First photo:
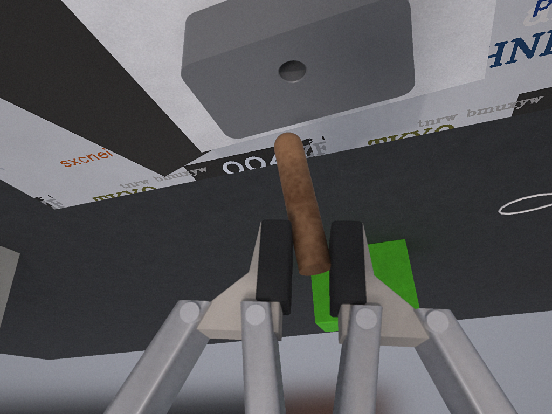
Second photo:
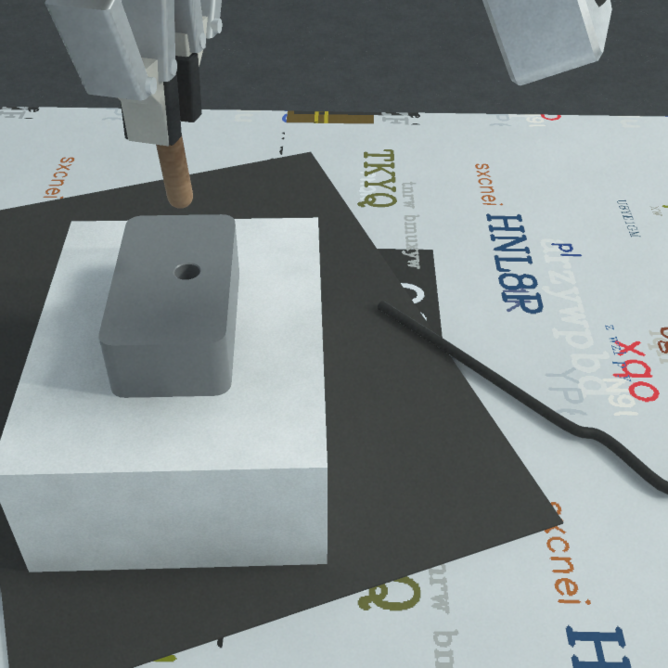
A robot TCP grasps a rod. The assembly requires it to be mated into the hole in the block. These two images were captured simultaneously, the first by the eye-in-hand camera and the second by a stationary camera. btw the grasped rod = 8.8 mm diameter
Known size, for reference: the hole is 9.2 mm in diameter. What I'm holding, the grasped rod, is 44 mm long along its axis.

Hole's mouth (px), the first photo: x=292, y=72
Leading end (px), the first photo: x=285, y=135
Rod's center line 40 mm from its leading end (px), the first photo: x=312, y=255
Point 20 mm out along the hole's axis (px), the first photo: x=296, y=118
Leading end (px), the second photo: x=181, y=205
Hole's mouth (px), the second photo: x=187, y=271
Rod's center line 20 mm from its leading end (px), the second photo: x=172, y=158
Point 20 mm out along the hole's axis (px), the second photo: x=180, y=226
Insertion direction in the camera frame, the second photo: [-0.01, 0.74, 0.67]
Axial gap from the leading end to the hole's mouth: 26 mm
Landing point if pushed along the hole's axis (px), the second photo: x=189, y=264
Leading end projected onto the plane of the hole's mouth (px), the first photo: x=281, y=73
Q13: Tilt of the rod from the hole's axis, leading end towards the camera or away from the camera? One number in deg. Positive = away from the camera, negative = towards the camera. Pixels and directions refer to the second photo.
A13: +6
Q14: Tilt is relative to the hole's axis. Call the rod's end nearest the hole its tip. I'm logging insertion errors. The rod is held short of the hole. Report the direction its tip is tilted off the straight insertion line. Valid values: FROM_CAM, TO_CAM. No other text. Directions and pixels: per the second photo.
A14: FROM_CAM
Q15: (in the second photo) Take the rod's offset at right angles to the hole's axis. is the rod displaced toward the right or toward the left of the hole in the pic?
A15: toward the right
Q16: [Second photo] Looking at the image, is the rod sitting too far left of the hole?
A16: No
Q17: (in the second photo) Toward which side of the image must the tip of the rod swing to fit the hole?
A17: Left
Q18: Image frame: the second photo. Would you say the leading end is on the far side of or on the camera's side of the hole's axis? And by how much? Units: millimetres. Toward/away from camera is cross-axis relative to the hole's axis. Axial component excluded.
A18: Far side, 4 mm
